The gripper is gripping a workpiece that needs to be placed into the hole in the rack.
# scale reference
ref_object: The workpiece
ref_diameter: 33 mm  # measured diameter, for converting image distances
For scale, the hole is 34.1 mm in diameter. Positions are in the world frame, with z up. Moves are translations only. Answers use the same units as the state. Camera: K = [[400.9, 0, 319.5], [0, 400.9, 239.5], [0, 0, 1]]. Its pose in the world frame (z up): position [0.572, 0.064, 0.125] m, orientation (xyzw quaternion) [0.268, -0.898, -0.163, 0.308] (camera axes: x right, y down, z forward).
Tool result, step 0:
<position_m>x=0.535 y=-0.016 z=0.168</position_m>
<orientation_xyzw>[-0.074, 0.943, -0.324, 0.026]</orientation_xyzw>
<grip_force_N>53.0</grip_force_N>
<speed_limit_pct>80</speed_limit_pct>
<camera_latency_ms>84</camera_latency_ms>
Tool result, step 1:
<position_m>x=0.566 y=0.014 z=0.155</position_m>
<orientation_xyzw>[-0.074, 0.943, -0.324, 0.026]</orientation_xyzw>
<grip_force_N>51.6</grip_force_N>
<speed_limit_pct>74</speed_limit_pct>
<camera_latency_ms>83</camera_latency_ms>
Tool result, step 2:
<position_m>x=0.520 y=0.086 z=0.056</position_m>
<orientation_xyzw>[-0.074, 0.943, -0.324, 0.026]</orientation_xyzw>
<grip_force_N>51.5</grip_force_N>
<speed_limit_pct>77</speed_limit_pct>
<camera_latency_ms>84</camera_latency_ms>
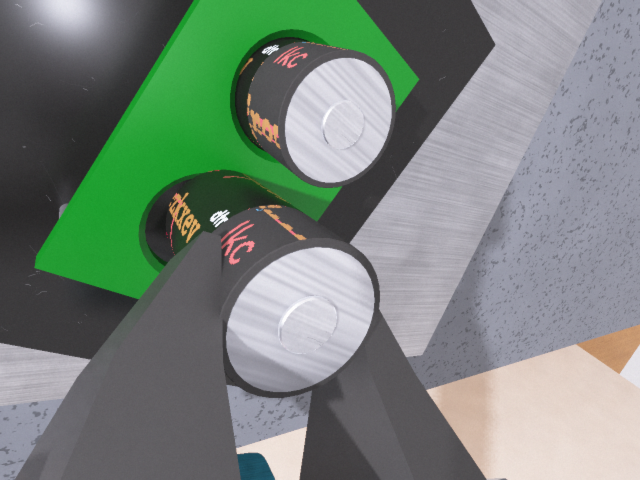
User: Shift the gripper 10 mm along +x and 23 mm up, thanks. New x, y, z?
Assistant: x=0.530 y=0.086 z=0.079

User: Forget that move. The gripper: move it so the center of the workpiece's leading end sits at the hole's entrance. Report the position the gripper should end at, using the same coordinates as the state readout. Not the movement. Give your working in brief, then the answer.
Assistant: Now at x=0.520 y=0.086 z=0.056
Move by x=0.002 y=0.006 z=-0.002
x: 0.520 + 0.002 = 0.522
y: 0.086 + 0.006 = 0.092
z: 0.056 - 0.002 = 0.054
Final answer: x=0.522 y=0.092 z=0.054

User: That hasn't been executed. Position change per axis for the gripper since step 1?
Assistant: x=-0.046 y=0.072 z=-0.099

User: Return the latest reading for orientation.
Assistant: [-0.074, 0.943, -0.324, 0.026]

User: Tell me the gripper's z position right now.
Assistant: 0.056
